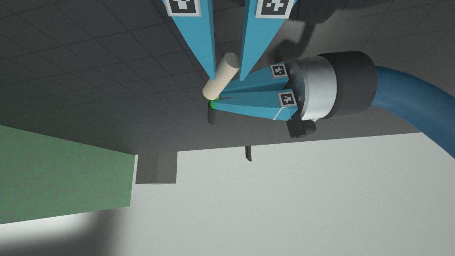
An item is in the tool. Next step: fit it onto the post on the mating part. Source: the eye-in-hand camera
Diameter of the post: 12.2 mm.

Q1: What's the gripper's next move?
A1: Swing the item's back end 21° left and 8° closer to the camera, pivoting on its leading end. Shift the item 7.0 mm right and 4.3 mm farther from the camera. Then guide it straight on.

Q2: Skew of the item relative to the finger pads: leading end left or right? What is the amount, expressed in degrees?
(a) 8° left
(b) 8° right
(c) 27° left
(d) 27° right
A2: c

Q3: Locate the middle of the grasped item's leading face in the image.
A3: (209,93)

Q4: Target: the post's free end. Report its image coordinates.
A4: (217,92)

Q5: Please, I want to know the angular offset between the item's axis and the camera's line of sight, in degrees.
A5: 42°

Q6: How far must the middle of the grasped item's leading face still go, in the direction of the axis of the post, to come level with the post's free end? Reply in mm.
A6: 3.4 mm

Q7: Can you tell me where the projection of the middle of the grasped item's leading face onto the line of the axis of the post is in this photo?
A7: (217,90)

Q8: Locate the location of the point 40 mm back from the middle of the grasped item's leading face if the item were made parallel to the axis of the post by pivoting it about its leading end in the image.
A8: (211,67)
